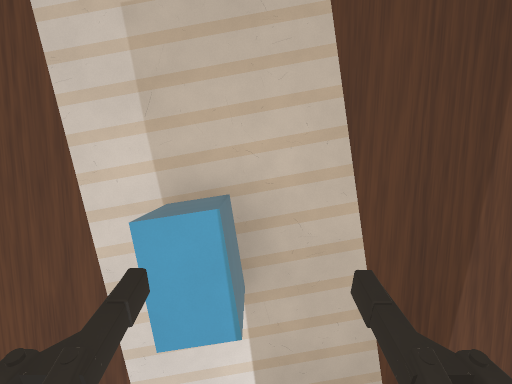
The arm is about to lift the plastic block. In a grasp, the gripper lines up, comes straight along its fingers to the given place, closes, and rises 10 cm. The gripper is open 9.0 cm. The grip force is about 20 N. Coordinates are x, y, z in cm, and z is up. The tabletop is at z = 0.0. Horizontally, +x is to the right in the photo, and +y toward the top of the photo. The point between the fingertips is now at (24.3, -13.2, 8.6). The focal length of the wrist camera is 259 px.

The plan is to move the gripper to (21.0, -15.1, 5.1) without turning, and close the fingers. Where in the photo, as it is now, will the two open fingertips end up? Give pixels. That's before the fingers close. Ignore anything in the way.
(116, 284) and (271, 285)

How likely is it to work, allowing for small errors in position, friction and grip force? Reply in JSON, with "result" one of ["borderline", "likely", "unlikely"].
{"result": "likely"}
